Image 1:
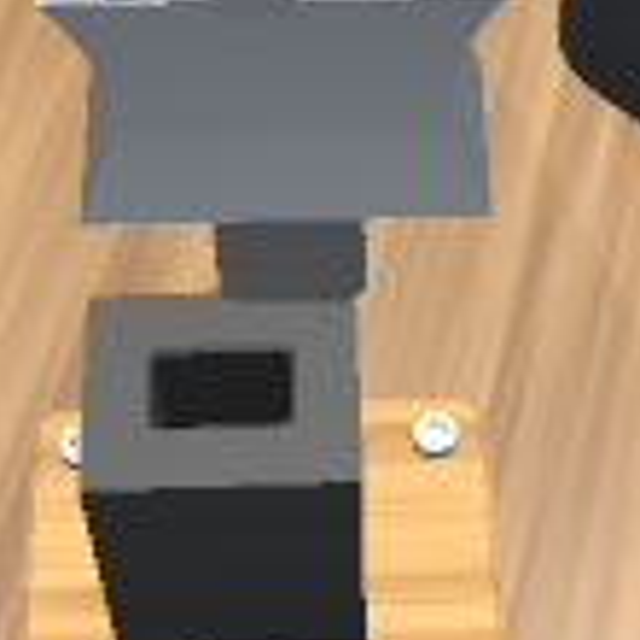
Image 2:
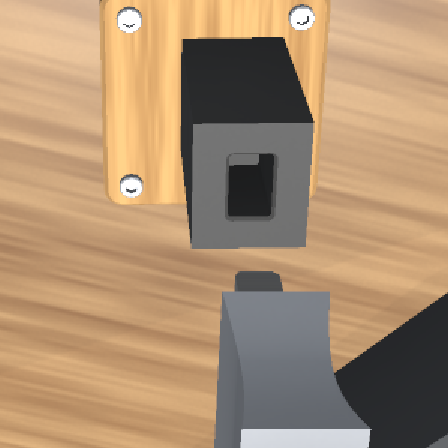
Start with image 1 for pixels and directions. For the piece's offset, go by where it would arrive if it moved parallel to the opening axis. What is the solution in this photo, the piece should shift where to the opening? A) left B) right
A
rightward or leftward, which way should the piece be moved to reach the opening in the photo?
leftward
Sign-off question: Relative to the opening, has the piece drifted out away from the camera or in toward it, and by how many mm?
In toward the camera, 2 mm
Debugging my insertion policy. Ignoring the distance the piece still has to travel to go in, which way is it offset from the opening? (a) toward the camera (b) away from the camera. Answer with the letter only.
a
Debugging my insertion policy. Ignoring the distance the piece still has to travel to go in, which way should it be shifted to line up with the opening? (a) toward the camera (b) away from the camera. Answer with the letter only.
b
